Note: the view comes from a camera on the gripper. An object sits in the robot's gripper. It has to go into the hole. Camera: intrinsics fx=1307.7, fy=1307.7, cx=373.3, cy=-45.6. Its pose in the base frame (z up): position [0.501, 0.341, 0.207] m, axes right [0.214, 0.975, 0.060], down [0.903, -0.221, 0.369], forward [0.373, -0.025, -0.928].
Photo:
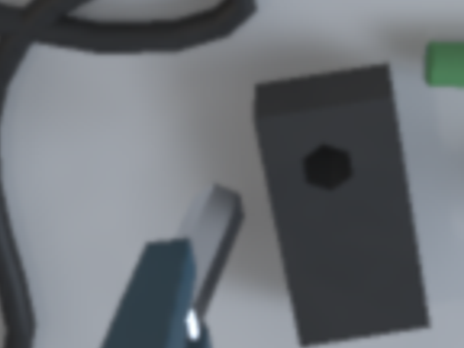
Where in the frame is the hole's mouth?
x=327, y=167
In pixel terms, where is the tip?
x=220, y=205
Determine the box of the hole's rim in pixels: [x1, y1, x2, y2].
[301, 144, 352, 190]
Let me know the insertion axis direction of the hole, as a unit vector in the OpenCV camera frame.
[-0.06, -0.37, 0.93]
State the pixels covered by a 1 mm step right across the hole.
5.9
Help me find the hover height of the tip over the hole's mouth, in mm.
7.3 mm
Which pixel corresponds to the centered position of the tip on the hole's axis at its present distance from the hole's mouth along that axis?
x=328, y=190
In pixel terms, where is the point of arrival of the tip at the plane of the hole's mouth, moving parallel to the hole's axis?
x=222, y=181
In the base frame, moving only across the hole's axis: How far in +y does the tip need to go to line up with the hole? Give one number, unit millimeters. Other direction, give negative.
17.9
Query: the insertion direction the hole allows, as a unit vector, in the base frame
[0.00, 0.00, -1.00]
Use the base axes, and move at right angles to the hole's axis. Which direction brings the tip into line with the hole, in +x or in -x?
+x
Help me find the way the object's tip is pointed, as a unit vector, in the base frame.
[0.06, 0.17, -0.98]
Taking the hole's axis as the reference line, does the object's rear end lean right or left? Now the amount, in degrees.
Left, 10.4°
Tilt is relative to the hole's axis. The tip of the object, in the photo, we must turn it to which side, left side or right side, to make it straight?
left
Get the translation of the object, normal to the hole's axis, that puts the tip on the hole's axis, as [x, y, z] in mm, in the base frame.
[1.8, 17.9, 0.0]
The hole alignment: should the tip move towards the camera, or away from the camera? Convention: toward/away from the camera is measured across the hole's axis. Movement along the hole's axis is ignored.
Towards
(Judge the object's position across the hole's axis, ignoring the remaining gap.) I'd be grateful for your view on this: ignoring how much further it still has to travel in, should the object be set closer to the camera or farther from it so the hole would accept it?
closer
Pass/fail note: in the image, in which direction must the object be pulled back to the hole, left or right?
Right
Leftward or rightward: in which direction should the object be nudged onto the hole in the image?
Rightward
